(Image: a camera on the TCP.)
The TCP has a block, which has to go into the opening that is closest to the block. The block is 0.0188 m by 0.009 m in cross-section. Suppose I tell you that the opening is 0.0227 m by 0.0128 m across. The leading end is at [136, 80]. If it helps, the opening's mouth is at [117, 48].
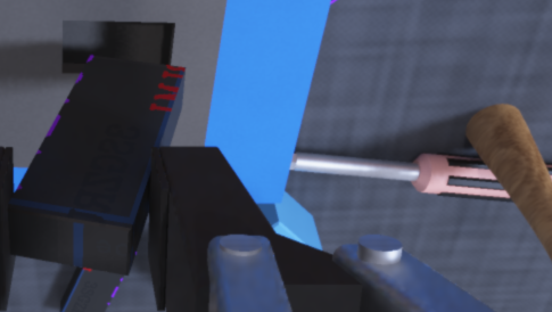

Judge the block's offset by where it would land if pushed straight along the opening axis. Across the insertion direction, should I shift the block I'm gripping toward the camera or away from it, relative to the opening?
I should shift it toward the camera.
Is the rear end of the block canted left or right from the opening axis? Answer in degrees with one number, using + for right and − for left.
-14
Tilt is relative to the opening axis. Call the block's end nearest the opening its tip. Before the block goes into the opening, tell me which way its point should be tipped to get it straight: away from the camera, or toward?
Toward
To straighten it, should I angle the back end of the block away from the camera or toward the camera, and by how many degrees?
Away from the camera, 8 degrees
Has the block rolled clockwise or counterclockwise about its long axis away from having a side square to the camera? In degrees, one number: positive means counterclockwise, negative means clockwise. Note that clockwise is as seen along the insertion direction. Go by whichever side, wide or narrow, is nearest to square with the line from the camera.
18
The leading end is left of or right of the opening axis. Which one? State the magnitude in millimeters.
3.4 mm right
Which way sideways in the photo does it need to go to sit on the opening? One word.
left
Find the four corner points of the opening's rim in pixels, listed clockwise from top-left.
[62, 20], [175, 22], [169, 75], [62, 73]
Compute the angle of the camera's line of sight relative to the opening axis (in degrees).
33
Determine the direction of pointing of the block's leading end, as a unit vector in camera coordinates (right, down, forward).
[0.25, -0.55, 0.80]
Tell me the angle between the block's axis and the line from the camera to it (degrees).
30
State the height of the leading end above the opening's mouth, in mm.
10.1
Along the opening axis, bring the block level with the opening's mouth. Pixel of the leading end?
[134, 52]
